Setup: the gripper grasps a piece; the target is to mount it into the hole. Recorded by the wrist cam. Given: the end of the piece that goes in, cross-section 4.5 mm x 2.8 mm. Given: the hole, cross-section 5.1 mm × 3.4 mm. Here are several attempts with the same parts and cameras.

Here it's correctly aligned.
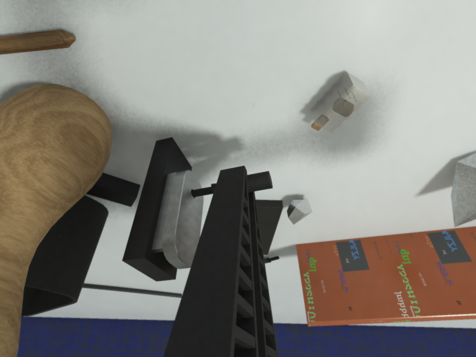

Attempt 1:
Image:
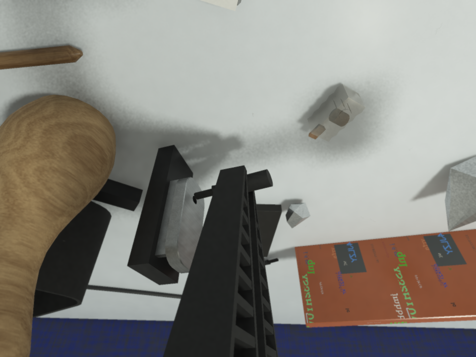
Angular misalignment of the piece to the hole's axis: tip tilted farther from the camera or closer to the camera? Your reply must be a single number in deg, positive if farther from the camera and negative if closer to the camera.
+5.1
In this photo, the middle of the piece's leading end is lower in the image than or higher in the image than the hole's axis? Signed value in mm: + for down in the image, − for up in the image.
-1.9
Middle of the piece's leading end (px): (196, 196)
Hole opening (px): (194, 200)
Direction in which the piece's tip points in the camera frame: [-0.92, 0.24, 0.30]

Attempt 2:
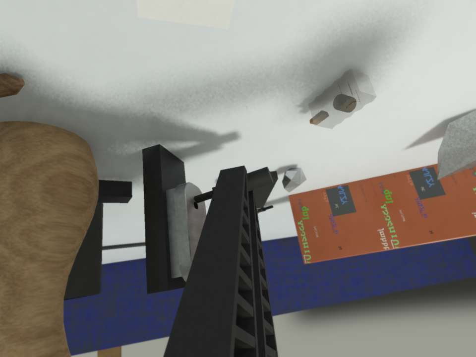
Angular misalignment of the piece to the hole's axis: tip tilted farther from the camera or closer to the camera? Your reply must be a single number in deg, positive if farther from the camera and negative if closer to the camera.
-0.3
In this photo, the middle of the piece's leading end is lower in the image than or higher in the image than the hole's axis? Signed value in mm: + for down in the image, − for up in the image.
-2.9
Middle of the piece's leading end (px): (195, 199)
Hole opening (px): (196, 205)
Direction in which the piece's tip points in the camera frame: [-0.93, 0.31, 0.20]

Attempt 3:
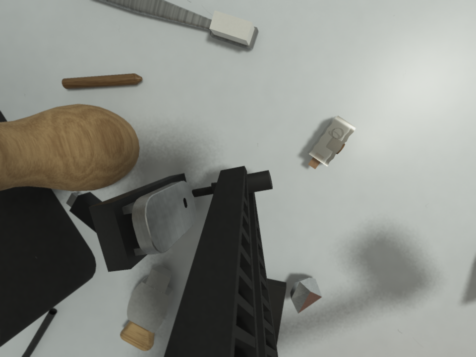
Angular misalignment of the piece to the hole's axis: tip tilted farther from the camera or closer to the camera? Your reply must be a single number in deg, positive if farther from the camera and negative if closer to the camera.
0.0
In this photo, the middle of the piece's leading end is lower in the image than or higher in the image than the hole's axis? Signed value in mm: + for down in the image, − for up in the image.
-4.1
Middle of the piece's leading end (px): (193, 193)
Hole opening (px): (185, 202)
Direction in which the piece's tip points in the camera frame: [-0.96, 0.18, 0.22]

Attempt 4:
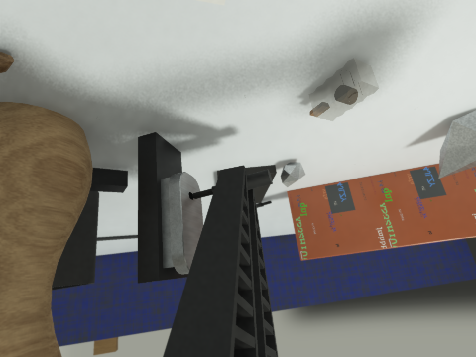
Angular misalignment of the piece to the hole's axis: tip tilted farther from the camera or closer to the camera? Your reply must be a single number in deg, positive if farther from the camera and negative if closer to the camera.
-0.1
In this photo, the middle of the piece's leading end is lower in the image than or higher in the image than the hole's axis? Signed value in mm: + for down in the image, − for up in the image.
+0.5
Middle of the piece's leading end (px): (194, 196)
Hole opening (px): (191, 195)
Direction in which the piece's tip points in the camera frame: [-0.94, 0.25, 0.22]

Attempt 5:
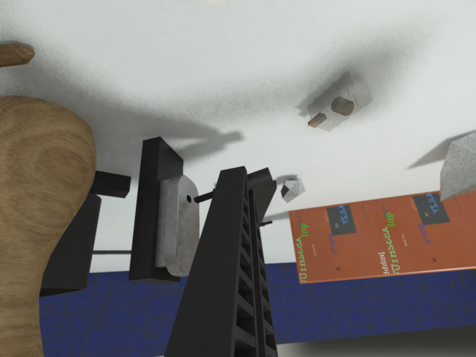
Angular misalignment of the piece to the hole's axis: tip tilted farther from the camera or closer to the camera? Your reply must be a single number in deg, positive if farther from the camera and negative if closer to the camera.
-2.9
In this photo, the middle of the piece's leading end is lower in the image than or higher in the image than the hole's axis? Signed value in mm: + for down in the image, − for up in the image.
+1.4
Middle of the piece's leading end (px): (195, 200)
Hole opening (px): (189, 198)
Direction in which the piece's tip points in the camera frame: [-0.93, 0.33, 0.16]
